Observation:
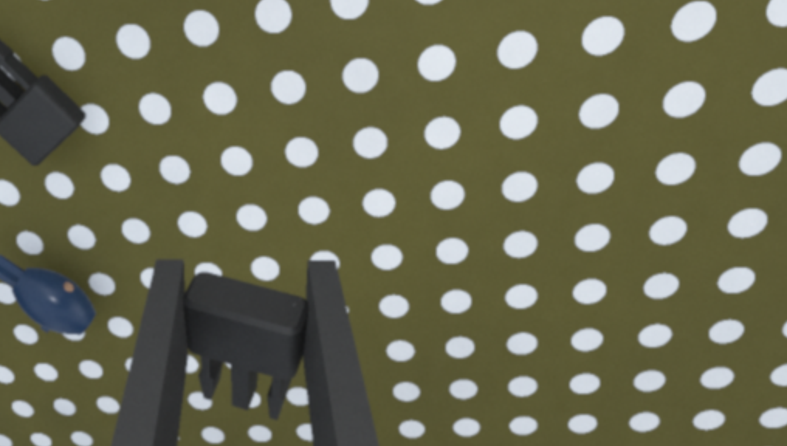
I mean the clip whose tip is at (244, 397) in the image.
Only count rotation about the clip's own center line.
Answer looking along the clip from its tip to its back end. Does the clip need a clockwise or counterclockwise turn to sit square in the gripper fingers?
Clockwise

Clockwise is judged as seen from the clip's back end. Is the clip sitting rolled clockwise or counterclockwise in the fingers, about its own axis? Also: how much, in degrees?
Clockwise, 19°

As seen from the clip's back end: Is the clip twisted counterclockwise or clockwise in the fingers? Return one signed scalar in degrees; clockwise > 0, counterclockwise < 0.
19

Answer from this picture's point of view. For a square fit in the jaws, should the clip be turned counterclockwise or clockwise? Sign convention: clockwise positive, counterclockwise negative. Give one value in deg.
-19
